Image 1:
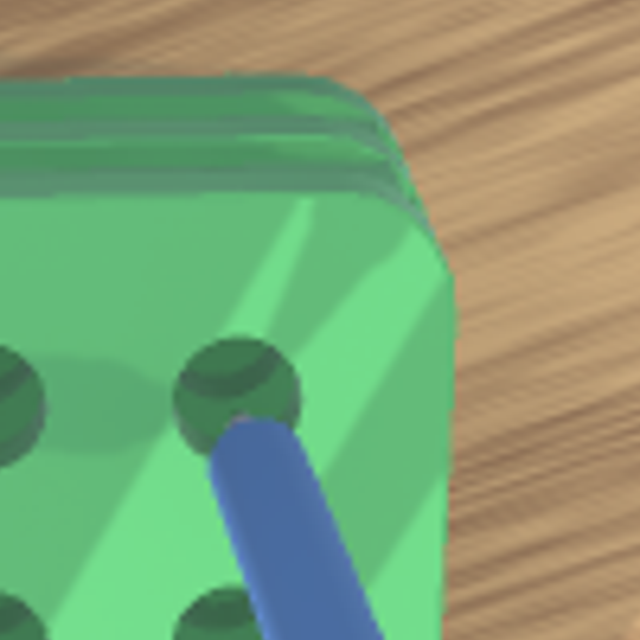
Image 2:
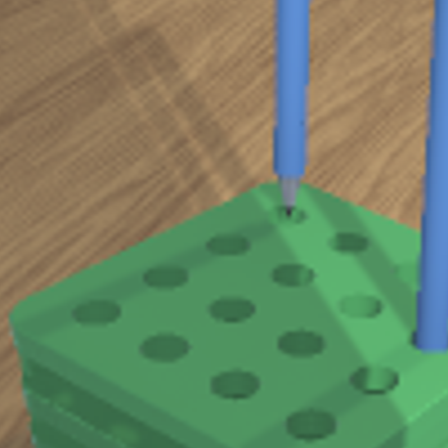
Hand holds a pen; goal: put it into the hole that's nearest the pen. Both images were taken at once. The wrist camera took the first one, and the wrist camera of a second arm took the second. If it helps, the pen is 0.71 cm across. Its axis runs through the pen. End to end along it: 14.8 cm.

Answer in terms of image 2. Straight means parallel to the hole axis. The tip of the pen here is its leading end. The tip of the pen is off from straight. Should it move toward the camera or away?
away

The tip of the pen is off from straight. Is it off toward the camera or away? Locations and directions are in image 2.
toward

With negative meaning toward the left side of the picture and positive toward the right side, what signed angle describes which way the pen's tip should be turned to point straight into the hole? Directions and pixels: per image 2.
+2°

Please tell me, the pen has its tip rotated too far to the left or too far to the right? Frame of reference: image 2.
Too far to the left.

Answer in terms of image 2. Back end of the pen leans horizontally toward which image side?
Right

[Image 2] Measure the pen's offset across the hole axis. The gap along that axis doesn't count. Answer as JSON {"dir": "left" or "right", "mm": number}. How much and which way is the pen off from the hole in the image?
{"dir": "right", "mm": 0.8}

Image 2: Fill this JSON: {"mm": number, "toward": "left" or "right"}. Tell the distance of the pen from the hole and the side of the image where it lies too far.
{"mm": 0.8, "toward": "right"}

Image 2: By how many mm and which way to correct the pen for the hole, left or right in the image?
0.8 mm left
